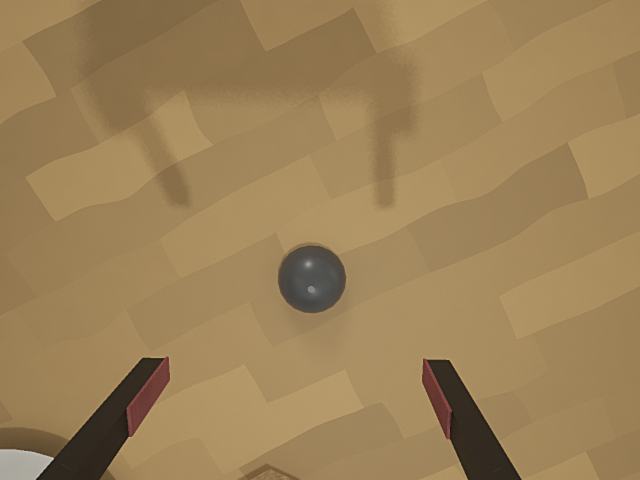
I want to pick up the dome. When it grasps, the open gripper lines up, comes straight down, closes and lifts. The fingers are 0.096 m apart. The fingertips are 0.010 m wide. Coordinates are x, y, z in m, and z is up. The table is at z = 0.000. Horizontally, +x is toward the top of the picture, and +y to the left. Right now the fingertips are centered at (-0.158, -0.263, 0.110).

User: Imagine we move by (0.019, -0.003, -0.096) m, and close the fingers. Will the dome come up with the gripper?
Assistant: No
